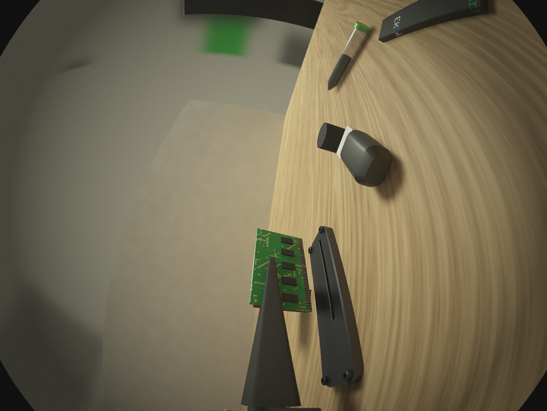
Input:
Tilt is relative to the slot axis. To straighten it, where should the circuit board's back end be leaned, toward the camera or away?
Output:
It should be leaned away from the camera.
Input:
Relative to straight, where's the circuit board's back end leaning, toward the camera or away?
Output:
It's leaning toward the camera.
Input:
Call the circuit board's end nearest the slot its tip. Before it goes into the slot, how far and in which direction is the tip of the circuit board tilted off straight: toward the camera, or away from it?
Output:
3° away from the camera
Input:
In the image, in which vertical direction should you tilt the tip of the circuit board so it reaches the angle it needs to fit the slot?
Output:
Up
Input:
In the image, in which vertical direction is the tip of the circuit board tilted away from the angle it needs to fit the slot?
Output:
Down
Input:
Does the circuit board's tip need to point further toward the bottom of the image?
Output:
No
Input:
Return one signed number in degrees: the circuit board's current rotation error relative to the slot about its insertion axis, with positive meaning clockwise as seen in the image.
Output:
-3
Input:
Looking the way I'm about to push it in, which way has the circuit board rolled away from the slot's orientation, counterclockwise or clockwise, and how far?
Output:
Counterclockwise, 3°.
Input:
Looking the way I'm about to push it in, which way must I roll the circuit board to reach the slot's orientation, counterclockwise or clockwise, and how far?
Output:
Clockwise, 3°.
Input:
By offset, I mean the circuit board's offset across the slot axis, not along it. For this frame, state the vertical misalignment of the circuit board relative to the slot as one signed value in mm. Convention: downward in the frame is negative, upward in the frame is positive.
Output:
+1.5 mm
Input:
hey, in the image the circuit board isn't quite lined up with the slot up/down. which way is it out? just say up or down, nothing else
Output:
up
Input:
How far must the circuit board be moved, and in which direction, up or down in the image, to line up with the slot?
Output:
1.5 mm down
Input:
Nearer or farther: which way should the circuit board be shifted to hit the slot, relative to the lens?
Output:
Nearer
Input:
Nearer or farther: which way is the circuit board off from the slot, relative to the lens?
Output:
Farther
